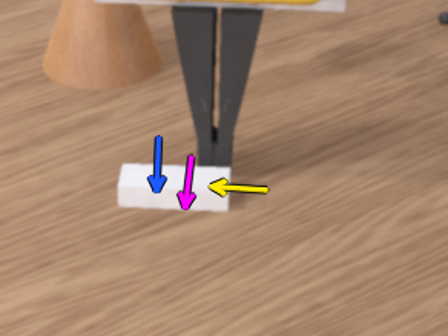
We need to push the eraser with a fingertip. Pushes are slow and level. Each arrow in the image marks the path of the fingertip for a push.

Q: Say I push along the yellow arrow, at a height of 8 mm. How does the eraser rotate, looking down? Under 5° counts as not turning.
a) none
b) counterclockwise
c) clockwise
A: a
